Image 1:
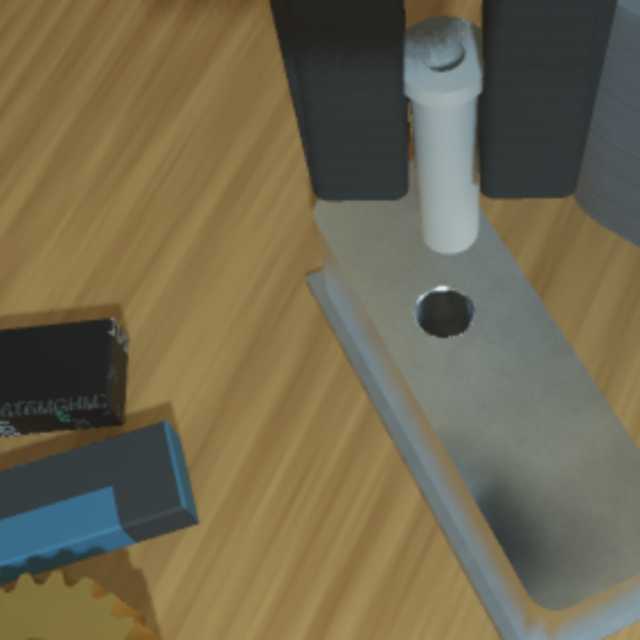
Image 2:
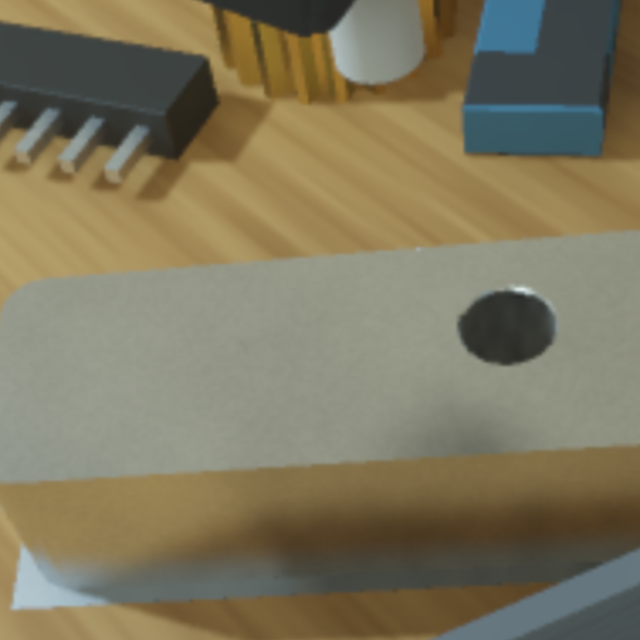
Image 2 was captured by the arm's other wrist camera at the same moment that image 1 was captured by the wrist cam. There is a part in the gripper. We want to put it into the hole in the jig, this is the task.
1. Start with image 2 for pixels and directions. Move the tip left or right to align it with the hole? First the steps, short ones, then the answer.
Tip at (379, 54), hole at (507, 325)
Gap along the axis ≈ 34.4 mm
Pushed straight in, it lands at (413, 302)
Its miss has a component of 92.3 px left
Scale that way ≈ 9.3 px/mm
Offset = 92.3 / 9.3 = 9.9 mm
=> Right
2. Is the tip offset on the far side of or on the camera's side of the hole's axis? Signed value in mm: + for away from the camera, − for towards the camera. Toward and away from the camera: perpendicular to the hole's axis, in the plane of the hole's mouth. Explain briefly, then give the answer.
Image 2: tip at (379, 54), hole at (507, 325)
Image 1: tip at (449, 229), hole at (444, 312)
Let g be the gap along the axis, d the offset away from image 2's camera, and s the offset to the right in image 2
s ≈ -9.9 mm
In image 2 it looks 24.9 mm out along the axis: 0.63 g + 0.77 d + 0.04 s = 24.9
In image 1 it looks 11.2 mm out along the axis: 0.58 g - 0.39 d + 0.71 s = 11.2
Solving: g = 34.5 mm, d = 4.6 mm
=> 4.6
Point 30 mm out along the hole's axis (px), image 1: (443, 190)
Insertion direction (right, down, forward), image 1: [0.02, 0.38, 0.93]
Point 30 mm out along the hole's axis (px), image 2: (497, 112)
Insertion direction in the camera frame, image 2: [0.15, 0.56, 0.82]
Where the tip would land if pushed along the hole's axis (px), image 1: (449, 365)
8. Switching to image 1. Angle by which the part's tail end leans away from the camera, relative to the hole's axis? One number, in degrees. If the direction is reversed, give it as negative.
-3
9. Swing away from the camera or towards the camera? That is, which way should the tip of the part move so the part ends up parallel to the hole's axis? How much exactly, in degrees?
3° towards
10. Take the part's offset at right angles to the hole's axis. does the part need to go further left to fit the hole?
yes
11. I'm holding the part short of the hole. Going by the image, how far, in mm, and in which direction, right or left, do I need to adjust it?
0.8 mm, left
